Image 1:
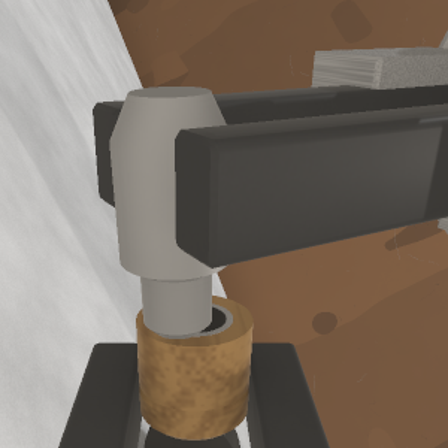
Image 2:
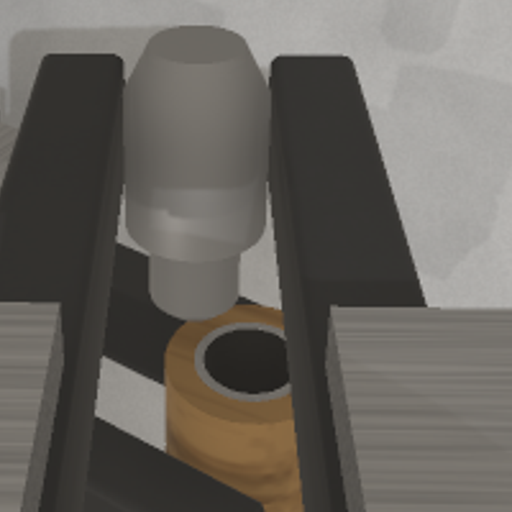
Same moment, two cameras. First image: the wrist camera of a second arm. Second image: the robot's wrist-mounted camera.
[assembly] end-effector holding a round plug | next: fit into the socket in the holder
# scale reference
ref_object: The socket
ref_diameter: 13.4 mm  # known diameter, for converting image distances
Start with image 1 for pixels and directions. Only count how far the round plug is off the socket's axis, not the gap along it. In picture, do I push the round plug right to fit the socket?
Yes
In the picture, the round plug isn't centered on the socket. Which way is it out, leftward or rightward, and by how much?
Leftward, 3.2 mm
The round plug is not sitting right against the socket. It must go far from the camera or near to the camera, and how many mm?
Far from the camera, by 11.1 mm.
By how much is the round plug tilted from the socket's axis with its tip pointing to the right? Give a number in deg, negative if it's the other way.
1.4
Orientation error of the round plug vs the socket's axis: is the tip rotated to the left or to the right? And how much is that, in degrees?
1.4 degrees right
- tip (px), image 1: (178, 327)
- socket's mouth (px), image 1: (194, 318)
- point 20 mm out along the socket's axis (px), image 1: (195, 224)
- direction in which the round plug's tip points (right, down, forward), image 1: [0.02, 0.86, 0.52]
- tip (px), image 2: (194, 301)
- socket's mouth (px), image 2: (251, 360)
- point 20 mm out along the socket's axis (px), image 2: (256, 243)
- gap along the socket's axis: 3.5 mm
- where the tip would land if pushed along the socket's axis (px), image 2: (194, 320)
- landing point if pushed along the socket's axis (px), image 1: (178, 344)
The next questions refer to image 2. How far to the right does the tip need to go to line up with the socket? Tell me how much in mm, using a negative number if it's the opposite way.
8.3
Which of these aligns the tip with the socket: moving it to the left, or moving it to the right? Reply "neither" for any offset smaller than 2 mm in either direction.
right
